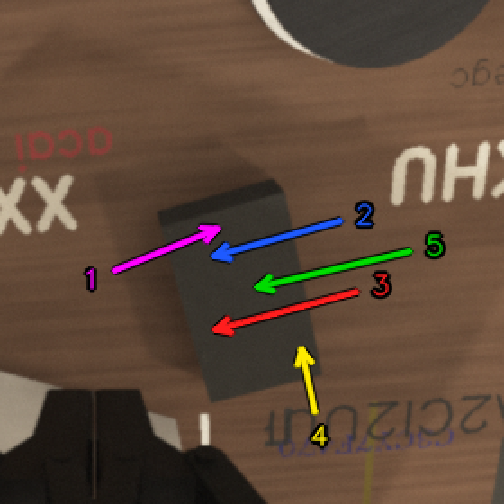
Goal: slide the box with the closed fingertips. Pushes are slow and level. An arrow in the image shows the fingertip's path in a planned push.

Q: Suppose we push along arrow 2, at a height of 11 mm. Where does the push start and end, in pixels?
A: From [340, 221] to [214, 255]

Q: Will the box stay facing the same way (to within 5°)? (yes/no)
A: no
